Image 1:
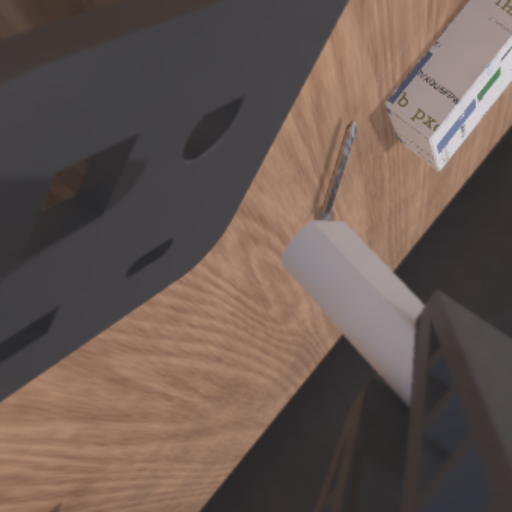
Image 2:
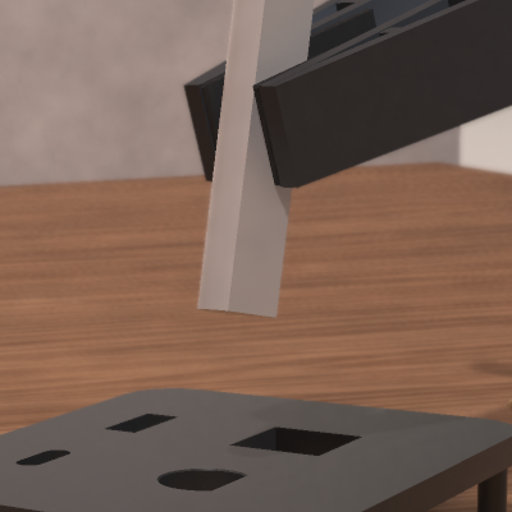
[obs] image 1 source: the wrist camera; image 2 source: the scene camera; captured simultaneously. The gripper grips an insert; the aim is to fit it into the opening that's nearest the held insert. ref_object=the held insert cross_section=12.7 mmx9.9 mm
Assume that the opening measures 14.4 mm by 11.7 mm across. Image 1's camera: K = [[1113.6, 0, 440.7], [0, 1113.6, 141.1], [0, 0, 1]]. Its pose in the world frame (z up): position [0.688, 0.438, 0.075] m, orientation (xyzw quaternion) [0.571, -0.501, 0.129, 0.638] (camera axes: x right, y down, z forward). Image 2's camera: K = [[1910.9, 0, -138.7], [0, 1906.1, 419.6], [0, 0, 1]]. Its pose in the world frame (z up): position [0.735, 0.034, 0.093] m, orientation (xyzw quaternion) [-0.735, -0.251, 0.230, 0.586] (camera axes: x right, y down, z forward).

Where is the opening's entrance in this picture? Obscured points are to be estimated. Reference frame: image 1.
(214, 126)
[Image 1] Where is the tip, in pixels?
(314, 238)
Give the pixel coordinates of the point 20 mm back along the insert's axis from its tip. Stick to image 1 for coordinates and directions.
(401, 332)
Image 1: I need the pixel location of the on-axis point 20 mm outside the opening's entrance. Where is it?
(309, 201)
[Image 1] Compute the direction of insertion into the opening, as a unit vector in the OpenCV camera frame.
[-0.79, -0.60, 0.15]
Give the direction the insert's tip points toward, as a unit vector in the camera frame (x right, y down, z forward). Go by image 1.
[-0.67, -0.65, 0.35]
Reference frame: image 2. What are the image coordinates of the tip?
(236, 313)
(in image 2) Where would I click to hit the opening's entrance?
(204, 479)
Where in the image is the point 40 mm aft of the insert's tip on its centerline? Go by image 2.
(266, 65)
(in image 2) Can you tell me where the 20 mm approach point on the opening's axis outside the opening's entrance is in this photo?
(203, 357)
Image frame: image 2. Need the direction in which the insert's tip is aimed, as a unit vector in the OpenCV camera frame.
[-0.11, 0.99, 0.03]
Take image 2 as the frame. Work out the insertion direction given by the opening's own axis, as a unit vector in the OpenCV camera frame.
[0.04, 0.98, 0.21]
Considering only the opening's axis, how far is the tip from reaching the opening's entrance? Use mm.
25.9 mm
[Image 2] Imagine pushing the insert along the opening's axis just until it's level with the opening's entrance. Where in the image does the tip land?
(237, 469)
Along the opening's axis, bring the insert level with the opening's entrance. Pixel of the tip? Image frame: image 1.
(186, 136)
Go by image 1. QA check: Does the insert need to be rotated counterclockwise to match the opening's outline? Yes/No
Yes
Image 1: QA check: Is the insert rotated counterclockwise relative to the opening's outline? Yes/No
No
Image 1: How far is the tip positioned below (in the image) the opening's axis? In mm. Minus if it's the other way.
4.0
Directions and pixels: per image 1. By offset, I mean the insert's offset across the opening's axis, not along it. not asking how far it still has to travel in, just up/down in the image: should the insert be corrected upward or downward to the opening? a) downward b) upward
b
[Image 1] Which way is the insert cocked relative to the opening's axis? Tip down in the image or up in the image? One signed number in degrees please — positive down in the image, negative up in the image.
-8
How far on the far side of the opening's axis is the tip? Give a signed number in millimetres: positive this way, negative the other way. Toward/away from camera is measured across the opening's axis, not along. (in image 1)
-7.6
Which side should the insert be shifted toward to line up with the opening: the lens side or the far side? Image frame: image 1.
the far side
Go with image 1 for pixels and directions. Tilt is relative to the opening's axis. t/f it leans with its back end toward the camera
true
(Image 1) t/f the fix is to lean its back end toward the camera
false
